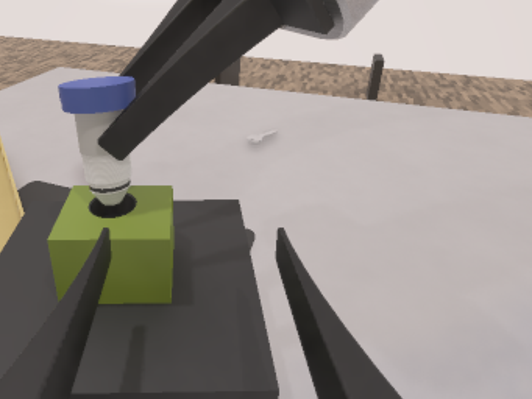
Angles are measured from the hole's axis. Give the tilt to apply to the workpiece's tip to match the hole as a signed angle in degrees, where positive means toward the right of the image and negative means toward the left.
-2°

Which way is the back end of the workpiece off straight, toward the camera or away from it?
Away from the camera, by 9°.
